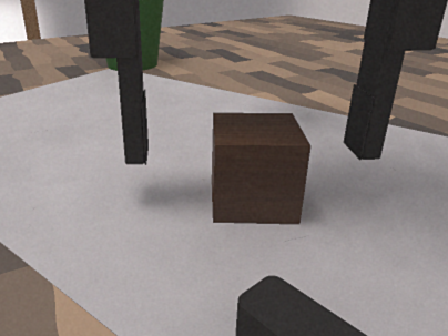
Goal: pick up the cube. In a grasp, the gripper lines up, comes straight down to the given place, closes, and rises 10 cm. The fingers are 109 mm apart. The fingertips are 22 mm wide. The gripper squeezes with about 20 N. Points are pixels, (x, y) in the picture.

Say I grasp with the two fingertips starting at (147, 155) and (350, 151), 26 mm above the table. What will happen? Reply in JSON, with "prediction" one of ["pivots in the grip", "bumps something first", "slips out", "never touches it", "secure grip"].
{"prediction": "secure grip"}
